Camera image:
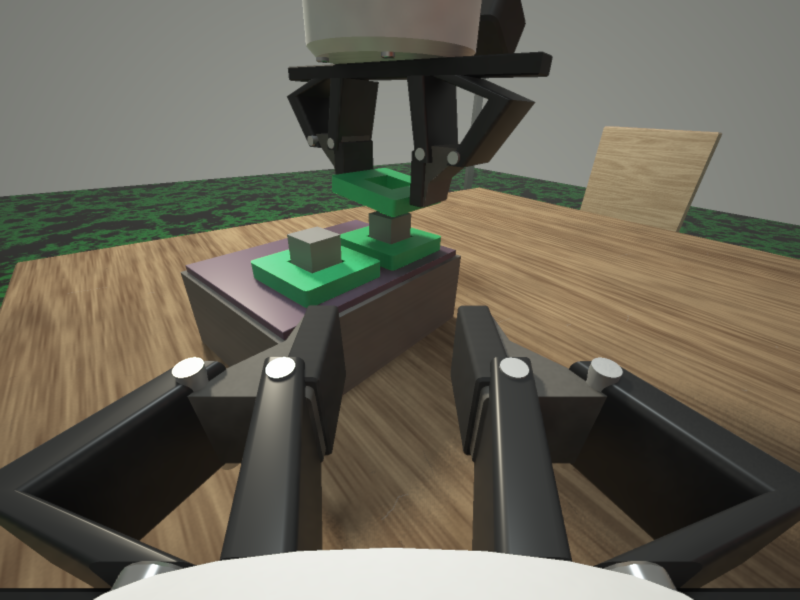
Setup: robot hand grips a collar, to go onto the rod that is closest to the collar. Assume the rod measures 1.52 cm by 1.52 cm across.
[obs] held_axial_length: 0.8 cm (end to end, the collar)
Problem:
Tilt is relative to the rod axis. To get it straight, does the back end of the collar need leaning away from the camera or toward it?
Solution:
Away from the camera
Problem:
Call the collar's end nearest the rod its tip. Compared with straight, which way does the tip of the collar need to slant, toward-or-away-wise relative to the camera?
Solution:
Toward the camera
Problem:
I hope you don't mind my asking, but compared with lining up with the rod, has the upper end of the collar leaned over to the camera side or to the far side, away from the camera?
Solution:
Camera side
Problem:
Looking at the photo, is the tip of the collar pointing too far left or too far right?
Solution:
It's pointing too far left.
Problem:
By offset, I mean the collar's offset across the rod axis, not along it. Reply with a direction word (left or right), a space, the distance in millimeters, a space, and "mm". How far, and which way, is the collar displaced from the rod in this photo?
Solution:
left 1 mm
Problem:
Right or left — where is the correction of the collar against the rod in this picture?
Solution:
Right
